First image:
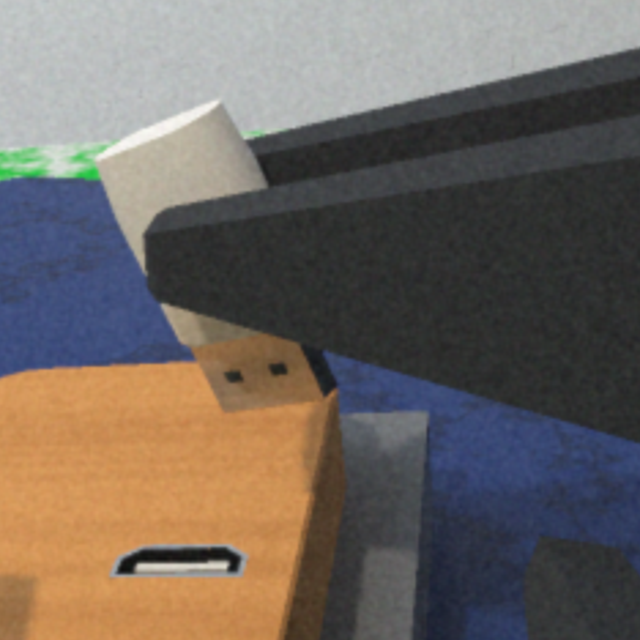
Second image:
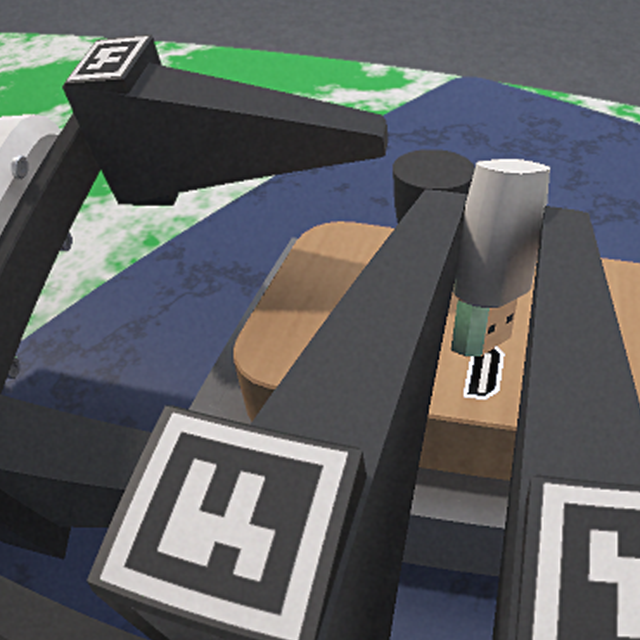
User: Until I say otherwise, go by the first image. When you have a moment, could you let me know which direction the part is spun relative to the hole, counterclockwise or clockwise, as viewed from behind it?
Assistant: Clockwise
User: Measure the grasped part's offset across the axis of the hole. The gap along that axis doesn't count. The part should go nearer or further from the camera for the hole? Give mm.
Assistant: Further, 3.7 mm.
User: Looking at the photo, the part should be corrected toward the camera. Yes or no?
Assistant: No
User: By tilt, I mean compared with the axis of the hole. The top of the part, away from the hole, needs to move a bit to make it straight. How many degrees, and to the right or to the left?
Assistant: 17° to the right
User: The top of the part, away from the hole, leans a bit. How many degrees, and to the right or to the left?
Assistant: 17° to the left
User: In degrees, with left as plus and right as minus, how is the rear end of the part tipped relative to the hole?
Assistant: +17°
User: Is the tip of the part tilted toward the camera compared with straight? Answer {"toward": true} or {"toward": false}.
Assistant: {"toward": true}
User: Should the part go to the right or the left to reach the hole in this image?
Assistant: The left
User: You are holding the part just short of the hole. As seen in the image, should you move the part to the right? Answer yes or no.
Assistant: No
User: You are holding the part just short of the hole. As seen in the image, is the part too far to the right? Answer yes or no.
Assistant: Yes
